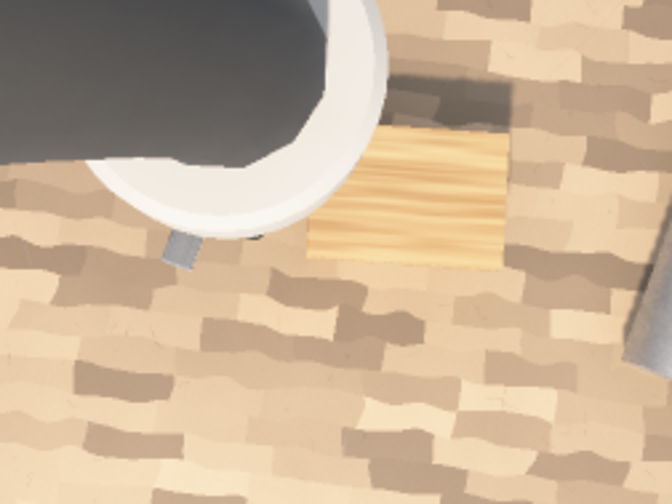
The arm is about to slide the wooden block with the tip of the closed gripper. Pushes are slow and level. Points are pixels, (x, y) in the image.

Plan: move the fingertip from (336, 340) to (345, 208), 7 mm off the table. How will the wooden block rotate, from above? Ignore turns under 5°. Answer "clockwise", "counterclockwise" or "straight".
clockwise
